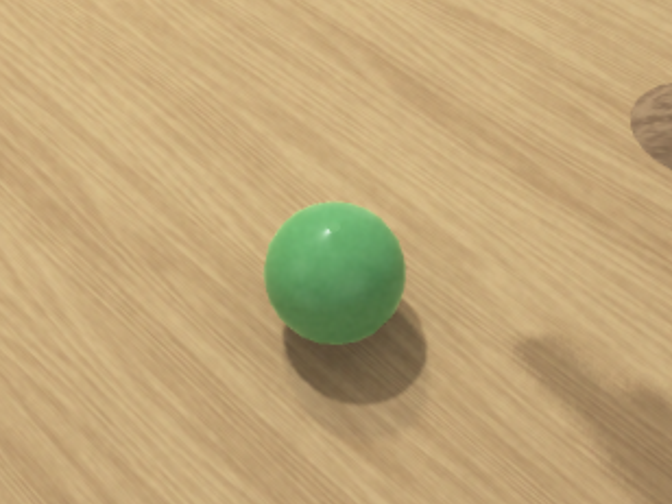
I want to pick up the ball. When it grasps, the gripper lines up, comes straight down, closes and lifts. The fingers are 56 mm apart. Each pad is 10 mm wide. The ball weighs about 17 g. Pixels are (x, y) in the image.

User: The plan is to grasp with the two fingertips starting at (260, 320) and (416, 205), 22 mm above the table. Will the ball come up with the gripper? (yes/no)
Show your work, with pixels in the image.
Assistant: Way in: clear.
The fingers overlap it by 15 mm from their tips.
Width at the pads: 36 mm
Once gripped, the pads press on it about 10° from head-on.
Weight: about 17 g
Center of mass: (335, 273), 1 mm horizontally from the middle of where it's gripped
The pads can hold that.
Answer: yes
